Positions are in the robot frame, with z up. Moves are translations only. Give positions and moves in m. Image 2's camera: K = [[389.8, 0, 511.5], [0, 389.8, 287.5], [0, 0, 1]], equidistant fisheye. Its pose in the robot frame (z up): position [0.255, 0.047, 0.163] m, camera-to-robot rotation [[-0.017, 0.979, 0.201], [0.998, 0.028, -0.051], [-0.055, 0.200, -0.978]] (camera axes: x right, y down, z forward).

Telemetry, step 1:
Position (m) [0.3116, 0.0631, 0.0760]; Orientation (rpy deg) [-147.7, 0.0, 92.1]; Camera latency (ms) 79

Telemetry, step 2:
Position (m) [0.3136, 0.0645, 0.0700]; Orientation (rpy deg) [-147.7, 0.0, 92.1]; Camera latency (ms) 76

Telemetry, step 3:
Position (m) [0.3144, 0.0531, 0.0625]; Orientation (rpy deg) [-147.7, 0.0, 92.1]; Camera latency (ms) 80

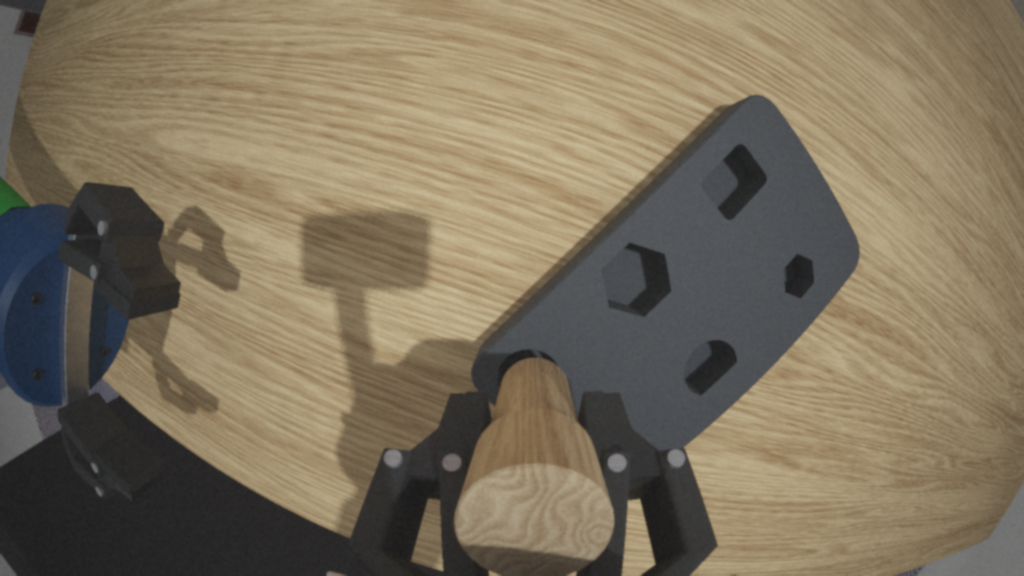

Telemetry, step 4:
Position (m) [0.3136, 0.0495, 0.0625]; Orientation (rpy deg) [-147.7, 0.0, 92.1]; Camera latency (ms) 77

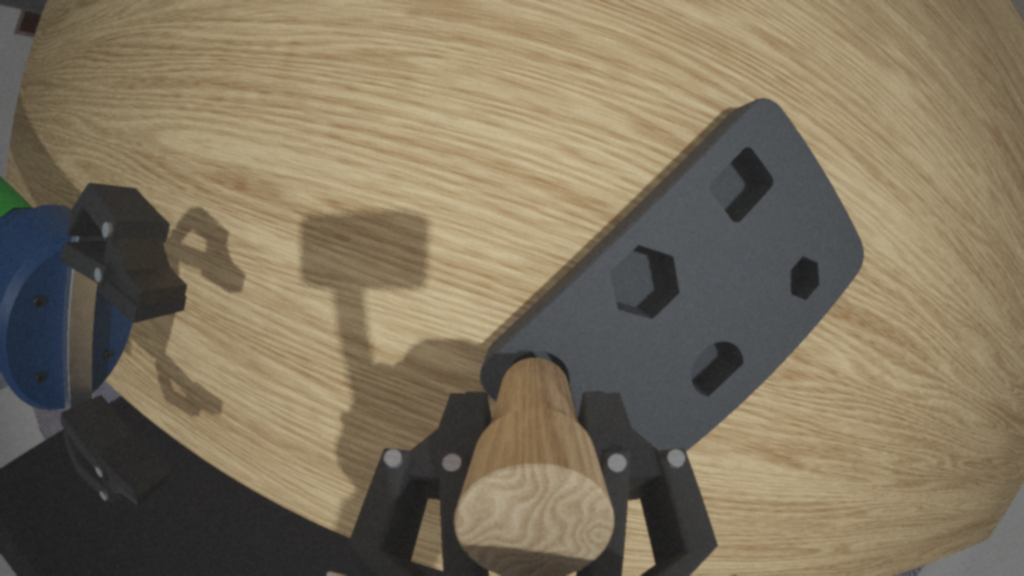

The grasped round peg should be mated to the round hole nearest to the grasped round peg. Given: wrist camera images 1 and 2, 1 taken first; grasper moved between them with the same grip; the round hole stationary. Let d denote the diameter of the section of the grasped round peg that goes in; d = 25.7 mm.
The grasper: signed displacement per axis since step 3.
[-0.0008, -0.0036, 0.0000]
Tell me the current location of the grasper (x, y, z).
[0.3136, 0.0495, 0.0625]
